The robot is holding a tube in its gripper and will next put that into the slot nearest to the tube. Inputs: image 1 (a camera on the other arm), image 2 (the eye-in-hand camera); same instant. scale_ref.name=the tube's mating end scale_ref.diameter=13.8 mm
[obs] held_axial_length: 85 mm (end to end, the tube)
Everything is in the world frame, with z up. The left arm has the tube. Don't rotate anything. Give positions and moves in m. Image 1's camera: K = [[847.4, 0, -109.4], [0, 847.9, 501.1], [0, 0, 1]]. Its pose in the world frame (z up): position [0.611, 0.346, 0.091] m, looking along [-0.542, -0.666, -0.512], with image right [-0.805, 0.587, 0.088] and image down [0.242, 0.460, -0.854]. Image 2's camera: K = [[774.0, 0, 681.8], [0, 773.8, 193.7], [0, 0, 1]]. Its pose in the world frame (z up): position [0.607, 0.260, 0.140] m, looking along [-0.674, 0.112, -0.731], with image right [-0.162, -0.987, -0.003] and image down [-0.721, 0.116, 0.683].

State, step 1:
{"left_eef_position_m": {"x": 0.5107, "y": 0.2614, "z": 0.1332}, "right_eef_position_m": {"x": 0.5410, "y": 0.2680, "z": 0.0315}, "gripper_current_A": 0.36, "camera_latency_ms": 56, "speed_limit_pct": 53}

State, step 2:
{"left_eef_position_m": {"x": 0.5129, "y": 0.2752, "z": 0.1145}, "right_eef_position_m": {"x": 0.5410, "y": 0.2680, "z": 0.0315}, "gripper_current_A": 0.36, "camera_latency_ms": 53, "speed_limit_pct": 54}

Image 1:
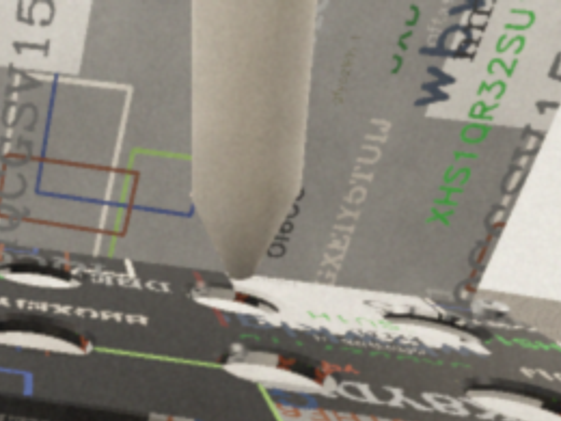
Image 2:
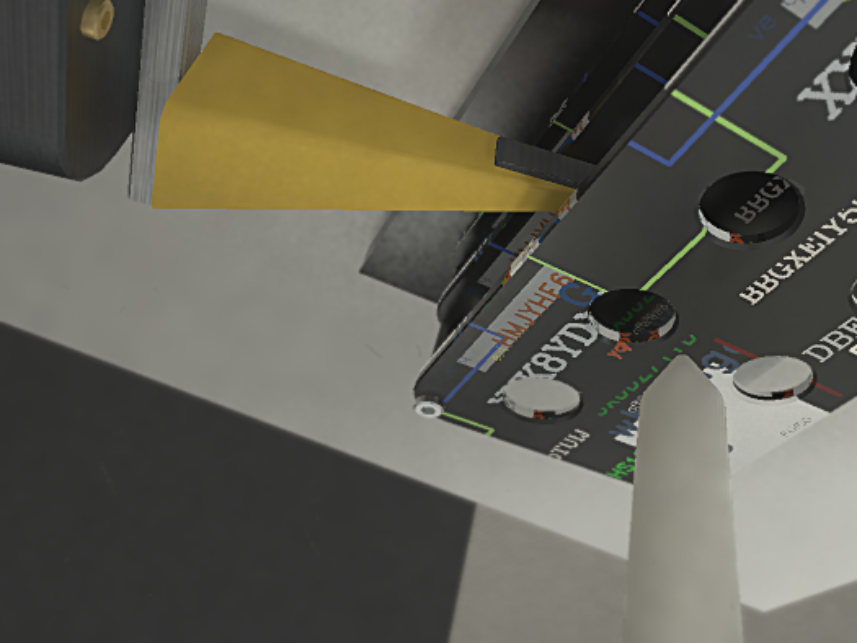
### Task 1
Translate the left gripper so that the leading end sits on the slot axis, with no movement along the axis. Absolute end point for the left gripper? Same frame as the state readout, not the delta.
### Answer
{"x": 0.5129, "y": 0.2850, "z": 0.1145}
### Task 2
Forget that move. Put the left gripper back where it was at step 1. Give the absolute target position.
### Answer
{"x": 0.5107, "y": 0.2614, "z": 0.1332}
